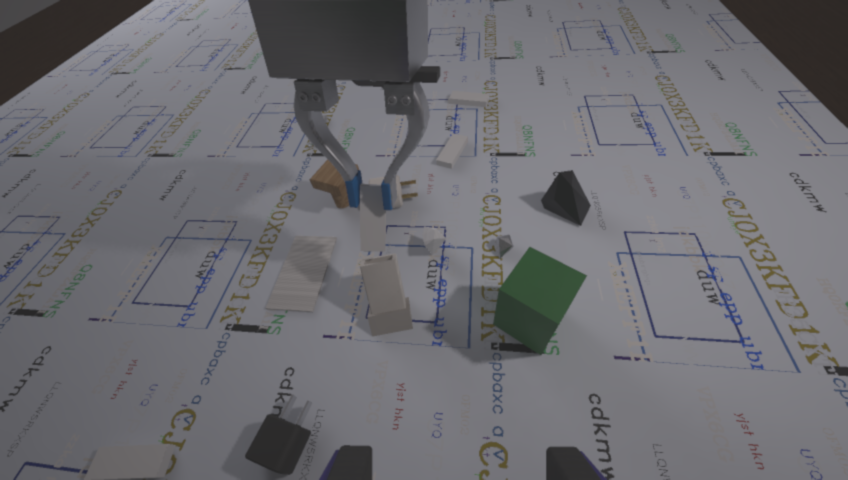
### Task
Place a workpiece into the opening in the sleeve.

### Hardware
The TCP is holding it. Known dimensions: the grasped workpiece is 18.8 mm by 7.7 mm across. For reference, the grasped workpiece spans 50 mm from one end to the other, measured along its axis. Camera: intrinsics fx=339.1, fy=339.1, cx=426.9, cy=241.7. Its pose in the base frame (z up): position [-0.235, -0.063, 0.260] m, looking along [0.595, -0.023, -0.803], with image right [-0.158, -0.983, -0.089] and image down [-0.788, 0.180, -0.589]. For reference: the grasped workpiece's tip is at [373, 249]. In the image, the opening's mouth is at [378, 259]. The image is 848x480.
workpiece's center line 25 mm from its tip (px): [373, 218]
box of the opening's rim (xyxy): [363, 254, 392, 264]
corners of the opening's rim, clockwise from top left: [365, 259], [392, 254], [392, 259], [363, 264]
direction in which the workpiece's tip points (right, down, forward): [-0.05, 0.96, 0.29]
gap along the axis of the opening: 9.2 mm
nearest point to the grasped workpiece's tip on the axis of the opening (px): [375, 248]
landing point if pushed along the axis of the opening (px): [375, 260]
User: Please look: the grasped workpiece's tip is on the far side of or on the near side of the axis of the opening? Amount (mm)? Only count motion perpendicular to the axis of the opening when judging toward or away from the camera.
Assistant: Hard to tell from this view: probably between 10.0 mm to the near side and 1.0 mm to the far side. I'd look again from closer, or from another side.
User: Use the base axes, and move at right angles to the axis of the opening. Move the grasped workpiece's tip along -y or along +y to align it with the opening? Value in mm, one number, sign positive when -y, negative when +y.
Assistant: +2.1
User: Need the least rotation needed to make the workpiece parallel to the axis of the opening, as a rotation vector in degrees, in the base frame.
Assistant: [-10, 1, 7]
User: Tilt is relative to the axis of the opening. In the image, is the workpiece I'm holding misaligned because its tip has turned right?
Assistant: No
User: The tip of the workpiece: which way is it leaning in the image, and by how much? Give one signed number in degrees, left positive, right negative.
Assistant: 12°
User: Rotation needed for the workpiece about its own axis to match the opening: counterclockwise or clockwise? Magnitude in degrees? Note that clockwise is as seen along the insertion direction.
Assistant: 0°
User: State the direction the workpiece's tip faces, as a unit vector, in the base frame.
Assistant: [-0.57, 0.21, -0.79]
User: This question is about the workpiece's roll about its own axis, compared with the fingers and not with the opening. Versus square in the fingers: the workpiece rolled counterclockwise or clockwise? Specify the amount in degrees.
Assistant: 13° counterclockwise
